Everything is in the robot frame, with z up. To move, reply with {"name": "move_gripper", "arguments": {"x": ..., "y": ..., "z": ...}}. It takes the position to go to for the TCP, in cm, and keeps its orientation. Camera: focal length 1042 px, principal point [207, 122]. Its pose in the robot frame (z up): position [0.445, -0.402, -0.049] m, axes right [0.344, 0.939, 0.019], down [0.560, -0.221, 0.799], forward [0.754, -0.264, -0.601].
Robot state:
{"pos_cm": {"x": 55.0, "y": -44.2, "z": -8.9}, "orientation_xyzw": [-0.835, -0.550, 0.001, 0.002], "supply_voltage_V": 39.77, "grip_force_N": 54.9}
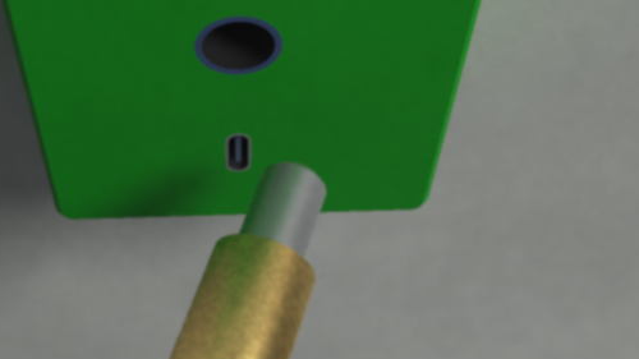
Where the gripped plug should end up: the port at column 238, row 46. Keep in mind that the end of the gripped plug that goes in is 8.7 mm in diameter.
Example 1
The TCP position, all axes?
{"x": 55.0, "y": -44.2, "z": -8.9}

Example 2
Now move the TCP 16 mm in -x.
{"name": "move_gripper", "arguments": {"x": 53.4, "y": -44.2, "z": -8.9}}

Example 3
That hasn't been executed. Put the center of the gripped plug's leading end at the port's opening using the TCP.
{"name": "move_gripper", "arguments": {"x": 53.5, "y": -44.5, "z": -10.0}}
